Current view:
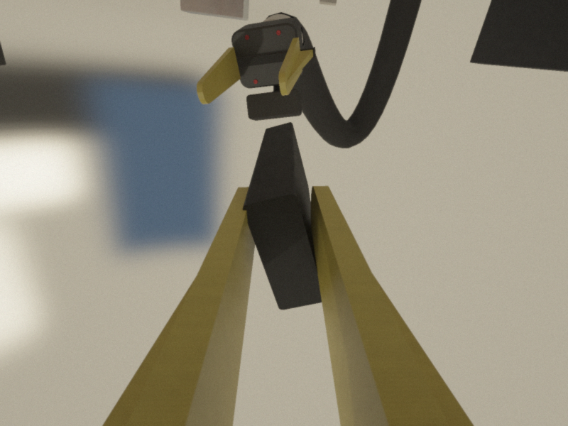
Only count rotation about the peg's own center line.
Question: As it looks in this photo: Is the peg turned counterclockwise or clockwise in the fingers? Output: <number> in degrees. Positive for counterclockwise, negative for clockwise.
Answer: 14.4
